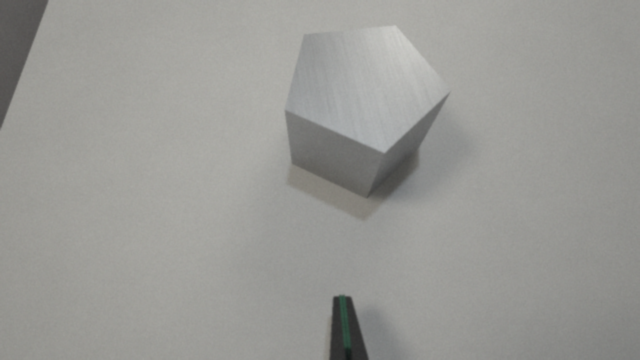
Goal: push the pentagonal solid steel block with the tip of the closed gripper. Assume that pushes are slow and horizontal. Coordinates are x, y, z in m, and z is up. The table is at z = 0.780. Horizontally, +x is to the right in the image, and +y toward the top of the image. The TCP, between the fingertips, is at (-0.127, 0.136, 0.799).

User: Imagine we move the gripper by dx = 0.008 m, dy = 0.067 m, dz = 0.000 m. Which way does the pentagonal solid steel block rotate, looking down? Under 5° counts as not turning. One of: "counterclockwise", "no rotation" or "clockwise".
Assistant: no rotation

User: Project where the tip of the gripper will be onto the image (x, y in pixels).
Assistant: (353, 148)

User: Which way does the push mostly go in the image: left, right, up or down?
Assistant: up

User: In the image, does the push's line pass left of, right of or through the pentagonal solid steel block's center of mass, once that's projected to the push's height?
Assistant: Through it

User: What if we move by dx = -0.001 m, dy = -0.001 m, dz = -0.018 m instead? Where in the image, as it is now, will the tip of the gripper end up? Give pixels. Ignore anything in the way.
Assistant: (335, 308)

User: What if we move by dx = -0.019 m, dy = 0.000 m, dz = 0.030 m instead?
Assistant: (282, 293)

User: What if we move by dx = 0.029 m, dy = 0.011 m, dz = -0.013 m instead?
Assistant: (407, 278)

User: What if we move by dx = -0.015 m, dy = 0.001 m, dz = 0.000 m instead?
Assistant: (302, 299)
